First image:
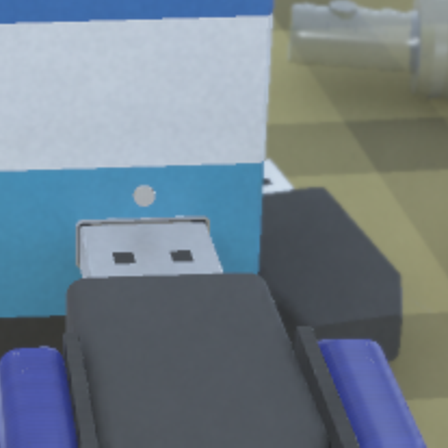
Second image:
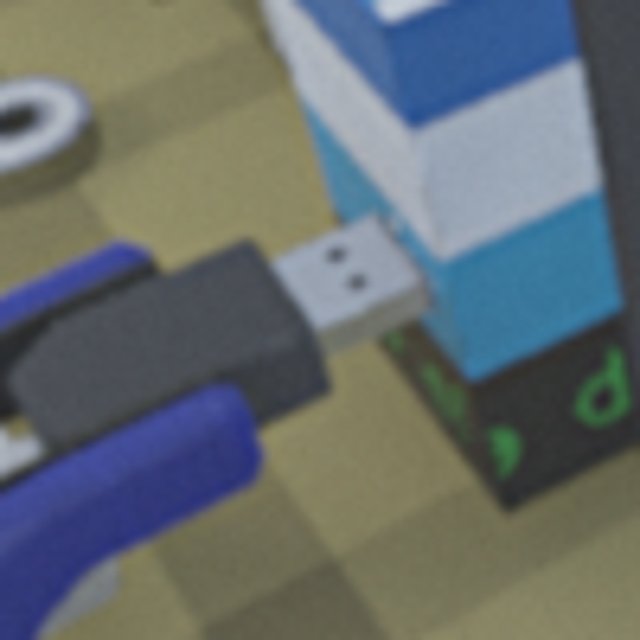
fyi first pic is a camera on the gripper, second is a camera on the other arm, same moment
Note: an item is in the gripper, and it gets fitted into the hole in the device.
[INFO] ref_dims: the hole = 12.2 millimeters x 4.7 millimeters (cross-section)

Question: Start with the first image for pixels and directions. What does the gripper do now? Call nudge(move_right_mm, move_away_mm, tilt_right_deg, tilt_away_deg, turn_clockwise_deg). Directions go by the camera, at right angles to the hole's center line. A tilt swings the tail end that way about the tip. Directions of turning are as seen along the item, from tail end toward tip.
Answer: nudge(0.1, 0.0, 0, 0, 0)
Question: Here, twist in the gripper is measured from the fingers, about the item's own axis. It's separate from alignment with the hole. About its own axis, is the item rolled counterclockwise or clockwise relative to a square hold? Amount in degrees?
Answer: 0°
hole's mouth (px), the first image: (142, 242)
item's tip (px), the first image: (142, 243)
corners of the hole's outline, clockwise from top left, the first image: (79, 222), (207, 218), (205, 261), (78, 266)
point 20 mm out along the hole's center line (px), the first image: (182, 377)
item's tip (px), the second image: (403, 261)
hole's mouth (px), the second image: (405, 260)
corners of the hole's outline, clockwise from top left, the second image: (375, 211), (427, 276), (436, 311), (384, 246)
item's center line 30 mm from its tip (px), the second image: (118, 394)
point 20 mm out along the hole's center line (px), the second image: (219, 347)
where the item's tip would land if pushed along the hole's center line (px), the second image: (405, 260)
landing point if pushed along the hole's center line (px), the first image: (141, 242)
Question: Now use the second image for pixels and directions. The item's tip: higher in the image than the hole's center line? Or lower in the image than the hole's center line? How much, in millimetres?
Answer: 0 mm
